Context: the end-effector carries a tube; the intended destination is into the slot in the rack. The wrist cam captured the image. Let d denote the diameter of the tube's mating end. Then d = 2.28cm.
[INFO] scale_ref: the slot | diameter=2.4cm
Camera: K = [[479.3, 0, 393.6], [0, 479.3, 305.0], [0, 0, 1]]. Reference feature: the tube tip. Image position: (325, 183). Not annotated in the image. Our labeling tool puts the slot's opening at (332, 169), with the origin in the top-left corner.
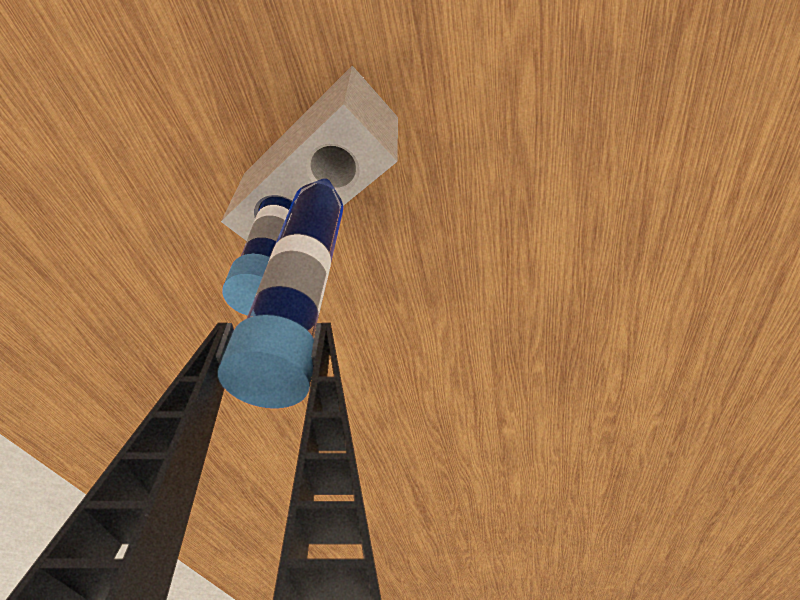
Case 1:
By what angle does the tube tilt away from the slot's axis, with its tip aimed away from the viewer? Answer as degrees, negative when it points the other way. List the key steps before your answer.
Tip at (325, 183)
50 mm back along its center line: (306, 243)
If it were straight, that would be at (311, 245)
The difference has a component of 0.1 px toward the viewer
At about 1.94 px/mm, that's 0.1 / 1.94 = 0.1 mm
Its rear end leans asin(0.1 / 50) = 0° that way
So: 0

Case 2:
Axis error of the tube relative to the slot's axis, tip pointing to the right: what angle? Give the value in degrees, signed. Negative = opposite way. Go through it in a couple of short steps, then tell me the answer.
Tip at (325, 183)
50 mm back along its center line: (306, 243)
If it were straight, that would be at (311, 245)
The difference has a component of 4.7 px to the left
At about 2.49 px/mm, that's 4.7 / 2.49 = 1.9 mm
Its rear end leans asin(1.9 / 50) = 2° that way, so its tip points to the right
So: 2

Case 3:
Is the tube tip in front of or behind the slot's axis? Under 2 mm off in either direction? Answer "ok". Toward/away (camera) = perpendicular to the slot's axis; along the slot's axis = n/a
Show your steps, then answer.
Tip at (325, 183), slot at (332, 169)
Gap along the axis ≈ 22.4 mm
Pushed straight in, it lands at (330, 161)
Its miss has a component of 6.4 px toward the viewer
Scale that way ≈ 1.73 px/mm
Offset = 6.4 / 1.73 = 3.7 mm
So: in front

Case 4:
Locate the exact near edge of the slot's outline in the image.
(337, 148)

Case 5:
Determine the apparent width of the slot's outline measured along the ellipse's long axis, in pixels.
47 px

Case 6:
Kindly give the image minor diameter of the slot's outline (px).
41 px

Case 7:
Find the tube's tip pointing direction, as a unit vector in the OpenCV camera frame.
[0.05, -0.68, 0.73]
